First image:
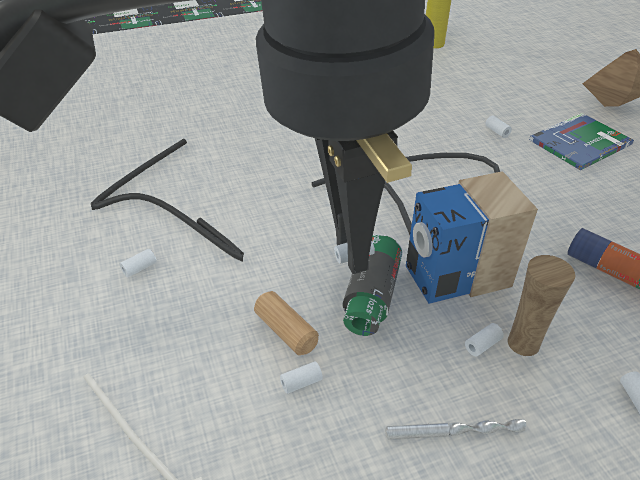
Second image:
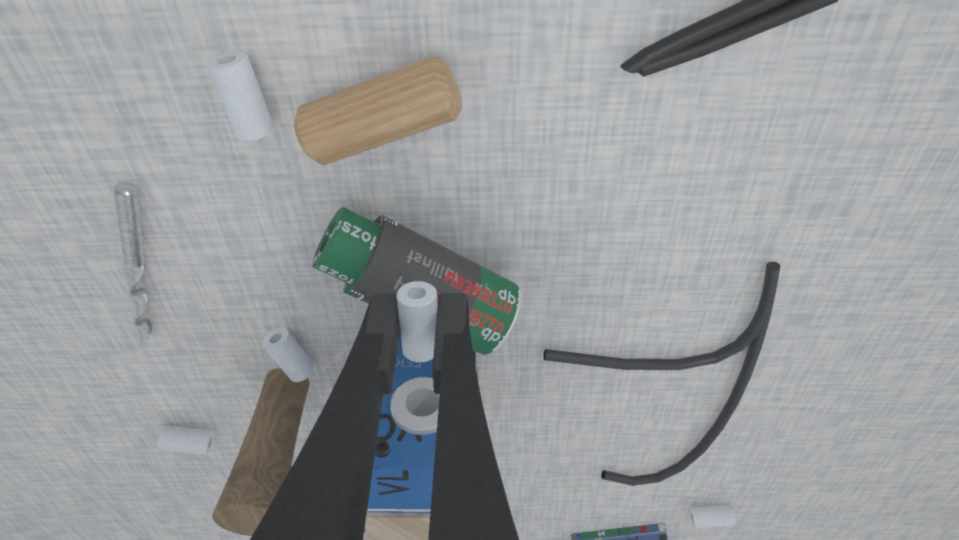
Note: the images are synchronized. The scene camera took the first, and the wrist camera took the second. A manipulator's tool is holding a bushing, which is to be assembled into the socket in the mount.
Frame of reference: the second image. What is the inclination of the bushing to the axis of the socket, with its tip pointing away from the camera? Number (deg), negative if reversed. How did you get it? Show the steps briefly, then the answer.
Tip at x=421, y=348
10 mm back along its center line: x=418, y=320
If it were straight, that would be at x=419, y=322
The difference has a component of 2.3 px further from the camera
At about 2.92 px/mm, that's 2.3 / 2.92 = 0.8 mm
Its rear end leans asin(0.8 / 10) = 5° that way, so its tip points nearer to the camera
So: -5
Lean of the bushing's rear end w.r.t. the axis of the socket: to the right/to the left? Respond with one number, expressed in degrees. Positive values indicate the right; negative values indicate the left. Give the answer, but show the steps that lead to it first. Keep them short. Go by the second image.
Tip at x=421, y=348
10 mm back along its center line: x=418, y=320
If it were straight, that would be at x=419, y=322
The difference has a component of 0.6 px to the left
At about 4.01 px/mm, that's 0.6 / 4.01 = 0.1 mm
Its rear end leans asin(0.1 / 10) = 1° that way, so its tip points to the right
So: -1
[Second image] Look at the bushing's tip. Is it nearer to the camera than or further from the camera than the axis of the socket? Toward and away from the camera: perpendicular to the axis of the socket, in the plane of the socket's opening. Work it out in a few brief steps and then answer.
The second image: tip at x=421, y=348, socket at x=422, y=402
The first image: tip at x=370, y=245, socket at x=420, y=240
Let g be the gap along the axis, d the offset away from the second image's camera, and s the offset to the right in the second image
s ≈ 0.5 mm
In the second image it looks 13.7 mm out along the axis: 0.58 g + 0.81 d = 13.7
In the first image it looks 25.5 mm out along the axis: 0.92 g + 0.24 d + 0.3 s = 25.5
Solving: g = 28.5 mm, d = -3.5 mm
So: Nearer
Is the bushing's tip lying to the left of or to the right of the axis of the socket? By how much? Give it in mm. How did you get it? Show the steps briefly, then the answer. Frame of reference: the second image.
Tip at x=421, y=348, socket at x=422, y=402
Gap along the axis ≈ 28.4 mm
Pushed straight in, it lands at x=425, y=412
Its miss has a component of 1.7 px to the right
Scale that way ≈ 3.41 px/mm
Offset = 1.7 / 3.41 = 0.5 mm
So: 0.5 mm right
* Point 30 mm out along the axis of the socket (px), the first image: x=368, y=251
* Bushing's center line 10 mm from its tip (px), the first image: x=353, y=250
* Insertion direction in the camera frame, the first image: [0.95, -0.20, 0.23]
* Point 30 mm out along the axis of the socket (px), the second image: x=418, y=334
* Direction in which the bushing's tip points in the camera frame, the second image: [0.00, 0.79, 0.61]
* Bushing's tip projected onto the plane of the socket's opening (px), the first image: x=420, y=234
